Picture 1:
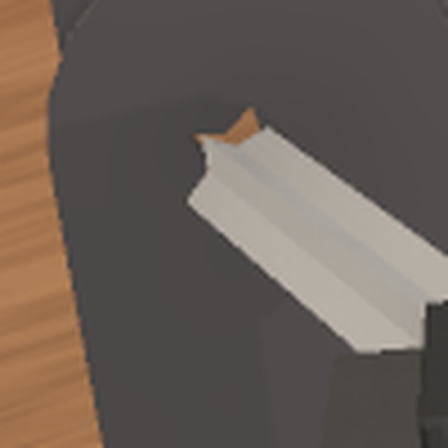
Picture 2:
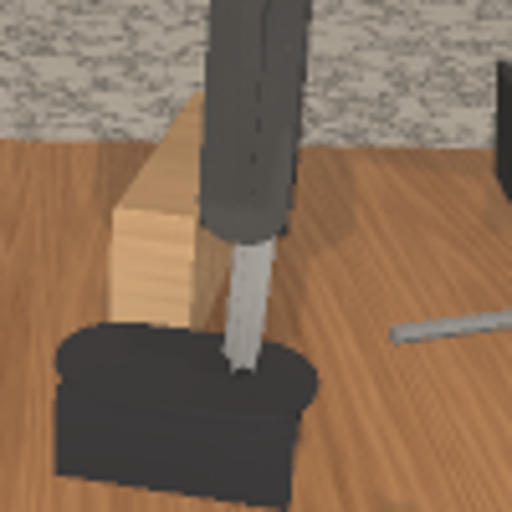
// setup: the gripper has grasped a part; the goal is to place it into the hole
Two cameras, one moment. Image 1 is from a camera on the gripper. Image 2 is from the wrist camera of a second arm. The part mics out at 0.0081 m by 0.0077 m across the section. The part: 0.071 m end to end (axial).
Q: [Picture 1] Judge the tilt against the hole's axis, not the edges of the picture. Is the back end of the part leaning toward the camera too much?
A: Yes
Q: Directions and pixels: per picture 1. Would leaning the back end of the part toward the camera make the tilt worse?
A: Yes
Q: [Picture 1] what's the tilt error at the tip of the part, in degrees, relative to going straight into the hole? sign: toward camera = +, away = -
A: -12.4°
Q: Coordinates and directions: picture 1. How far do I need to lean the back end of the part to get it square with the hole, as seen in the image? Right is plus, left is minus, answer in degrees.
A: -21.3°
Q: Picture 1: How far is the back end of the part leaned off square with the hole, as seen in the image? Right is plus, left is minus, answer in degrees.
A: 21.3°
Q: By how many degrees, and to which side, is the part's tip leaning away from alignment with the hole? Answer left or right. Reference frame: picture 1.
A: 21.3 degrees, left
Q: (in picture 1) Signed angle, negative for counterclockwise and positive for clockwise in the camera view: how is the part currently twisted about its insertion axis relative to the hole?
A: 23.8°
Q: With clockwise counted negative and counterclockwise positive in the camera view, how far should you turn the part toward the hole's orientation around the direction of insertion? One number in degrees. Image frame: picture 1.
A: +23.8°
